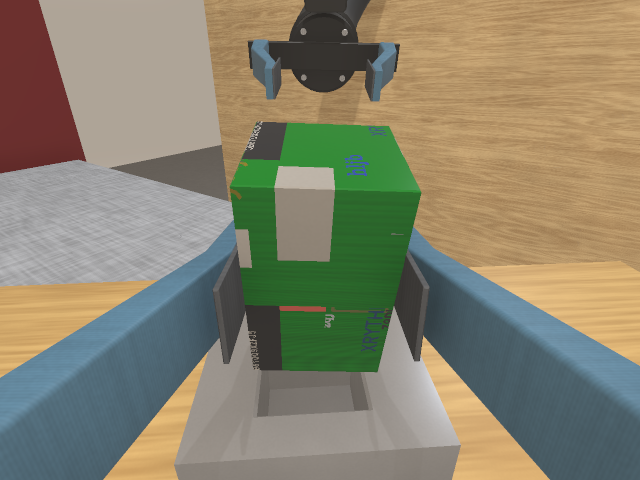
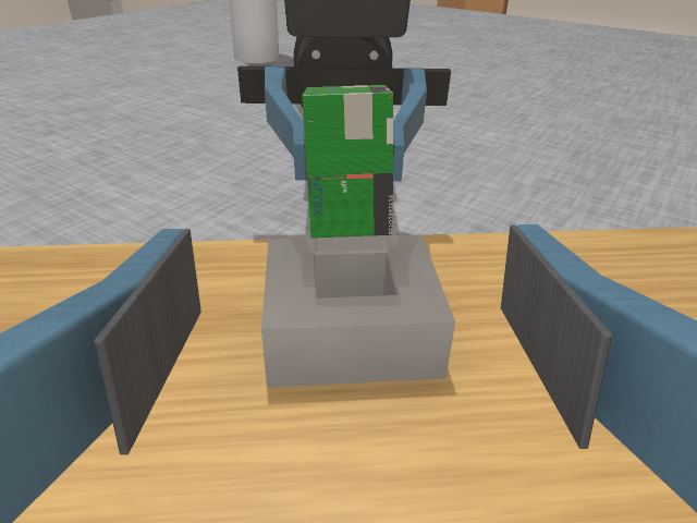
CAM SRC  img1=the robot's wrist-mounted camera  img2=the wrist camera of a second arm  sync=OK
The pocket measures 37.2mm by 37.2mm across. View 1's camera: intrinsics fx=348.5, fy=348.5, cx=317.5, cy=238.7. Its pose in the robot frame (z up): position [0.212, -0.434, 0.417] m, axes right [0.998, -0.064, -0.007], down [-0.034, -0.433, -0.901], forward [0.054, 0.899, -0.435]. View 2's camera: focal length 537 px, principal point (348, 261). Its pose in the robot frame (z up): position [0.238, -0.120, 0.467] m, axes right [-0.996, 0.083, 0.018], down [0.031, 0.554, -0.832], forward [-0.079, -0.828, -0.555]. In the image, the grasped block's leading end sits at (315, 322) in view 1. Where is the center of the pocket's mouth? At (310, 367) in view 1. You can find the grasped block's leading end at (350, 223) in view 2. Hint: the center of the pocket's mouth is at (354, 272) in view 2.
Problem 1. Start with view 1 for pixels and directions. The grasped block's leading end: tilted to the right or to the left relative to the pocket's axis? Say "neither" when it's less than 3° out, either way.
neither
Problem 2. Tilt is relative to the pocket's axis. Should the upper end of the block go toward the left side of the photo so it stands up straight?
Yes
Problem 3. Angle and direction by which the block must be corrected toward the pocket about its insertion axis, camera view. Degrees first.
3° counterclockwise
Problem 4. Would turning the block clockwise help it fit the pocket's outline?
No.
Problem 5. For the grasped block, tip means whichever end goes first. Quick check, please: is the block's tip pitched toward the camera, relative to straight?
No
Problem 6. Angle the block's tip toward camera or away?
toward
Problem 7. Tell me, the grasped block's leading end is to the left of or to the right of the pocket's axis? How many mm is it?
Right, 2.0 mm
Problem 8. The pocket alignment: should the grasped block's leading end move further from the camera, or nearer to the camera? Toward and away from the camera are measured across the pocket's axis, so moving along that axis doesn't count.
Further
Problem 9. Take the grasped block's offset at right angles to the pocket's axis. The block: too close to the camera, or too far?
Too close
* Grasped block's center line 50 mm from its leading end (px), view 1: (322, 191)
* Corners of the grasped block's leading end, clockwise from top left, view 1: (267, 283), (363, 285), (377, 372), (253, 370)
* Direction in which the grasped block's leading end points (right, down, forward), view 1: [-0.04, 0.80, 0.60]
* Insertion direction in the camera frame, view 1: [0.01, 0.90, 0.43]
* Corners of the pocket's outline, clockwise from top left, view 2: (315, 252), (386, 250), (397, 293), (317, 296)
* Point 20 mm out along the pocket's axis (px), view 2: (355, 237)
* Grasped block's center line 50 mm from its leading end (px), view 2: (347, 115)
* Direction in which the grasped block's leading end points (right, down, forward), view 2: [0.03, 0.92, 0.38]
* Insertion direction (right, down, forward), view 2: [-0.02, 0.83, 0.55]
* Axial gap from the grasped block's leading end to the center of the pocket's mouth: 25.0 mm
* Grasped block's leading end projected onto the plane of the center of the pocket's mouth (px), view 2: (349, 267)
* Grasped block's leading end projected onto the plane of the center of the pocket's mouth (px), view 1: (316, 376)
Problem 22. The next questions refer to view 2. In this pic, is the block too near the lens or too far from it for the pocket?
Too far
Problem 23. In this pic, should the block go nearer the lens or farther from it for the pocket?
Nearer
